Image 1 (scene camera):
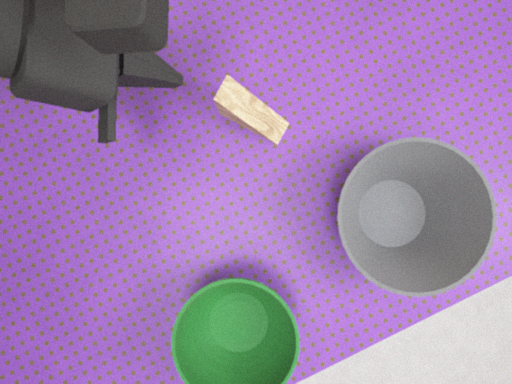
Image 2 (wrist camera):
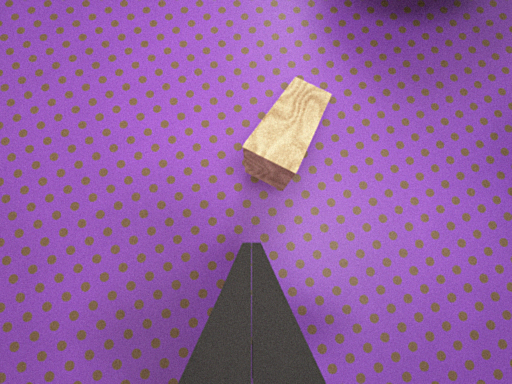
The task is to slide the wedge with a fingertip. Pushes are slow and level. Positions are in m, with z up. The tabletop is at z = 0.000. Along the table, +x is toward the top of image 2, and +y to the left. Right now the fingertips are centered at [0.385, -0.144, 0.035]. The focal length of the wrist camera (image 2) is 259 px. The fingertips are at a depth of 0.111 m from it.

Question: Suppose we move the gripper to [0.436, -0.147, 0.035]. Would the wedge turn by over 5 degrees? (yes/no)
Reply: yes
